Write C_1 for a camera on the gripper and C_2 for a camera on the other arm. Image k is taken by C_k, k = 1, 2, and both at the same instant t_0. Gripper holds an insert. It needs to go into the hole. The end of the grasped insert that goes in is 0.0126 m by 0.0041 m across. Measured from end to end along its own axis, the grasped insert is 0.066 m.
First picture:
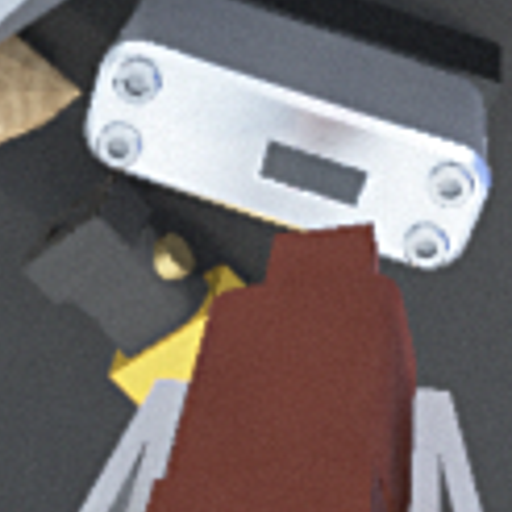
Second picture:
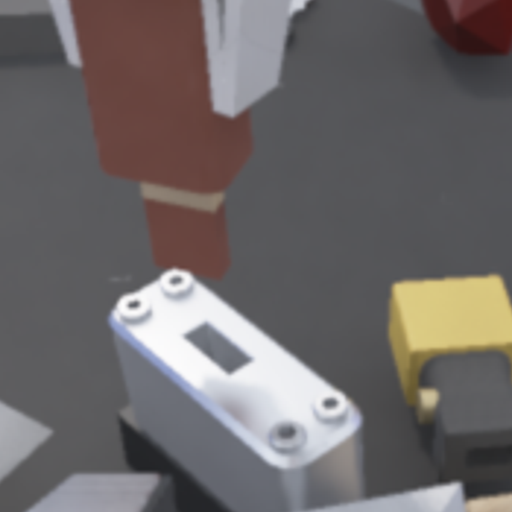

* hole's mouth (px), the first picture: (313, 175)
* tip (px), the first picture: (327, 240)
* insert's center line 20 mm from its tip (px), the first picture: (314, 333)
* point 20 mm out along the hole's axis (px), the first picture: (298, 246)
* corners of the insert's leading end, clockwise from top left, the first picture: (277, 233), (371, 221), (377, 247), (284, 259)
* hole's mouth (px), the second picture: (217, 347)
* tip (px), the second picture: (192, 267)
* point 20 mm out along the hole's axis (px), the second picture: (202, 260)
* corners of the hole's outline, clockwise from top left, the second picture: (180, 335), (205, 320), (254, 359), (229, 375)
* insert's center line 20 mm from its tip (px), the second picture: (178, 165)
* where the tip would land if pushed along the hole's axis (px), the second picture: (205, 338)
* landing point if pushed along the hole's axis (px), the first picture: (336, 182)
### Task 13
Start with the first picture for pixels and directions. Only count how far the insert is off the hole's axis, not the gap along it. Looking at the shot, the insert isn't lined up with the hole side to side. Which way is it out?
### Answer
Right
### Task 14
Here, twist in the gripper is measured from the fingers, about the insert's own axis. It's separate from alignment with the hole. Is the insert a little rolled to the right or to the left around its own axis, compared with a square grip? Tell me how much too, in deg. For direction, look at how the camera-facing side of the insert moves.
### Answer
11° left
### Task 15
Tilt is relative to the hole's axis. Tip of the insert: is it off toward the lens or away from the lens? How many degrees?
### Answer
Toward the lens, 3°
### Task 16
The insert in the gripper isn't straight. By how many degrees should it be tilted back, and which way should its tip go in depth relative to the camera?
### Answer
3°, tip away from the camera
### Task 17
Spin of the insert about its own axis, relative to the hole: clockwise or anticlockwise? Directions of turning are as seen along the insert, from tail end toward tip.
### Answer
anticlockwise
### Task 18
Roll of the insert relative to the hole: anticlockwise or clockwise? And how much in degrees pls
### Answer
29° anticlockwise
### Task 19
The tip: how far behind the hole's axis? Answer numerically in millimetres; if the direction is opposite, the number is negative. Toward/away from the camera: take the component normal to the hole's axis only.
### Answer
+0.4
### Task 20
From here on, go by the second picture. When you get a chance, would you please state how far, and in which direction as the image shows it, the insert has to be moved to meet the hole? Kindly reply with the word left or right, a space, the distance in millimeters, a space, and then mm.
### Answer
right 1.8 mm
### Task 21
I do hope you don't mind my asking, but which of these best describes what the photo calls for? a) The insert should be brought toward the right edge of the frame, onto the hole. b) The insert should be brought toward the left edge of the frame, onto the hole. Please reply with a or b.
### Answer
a
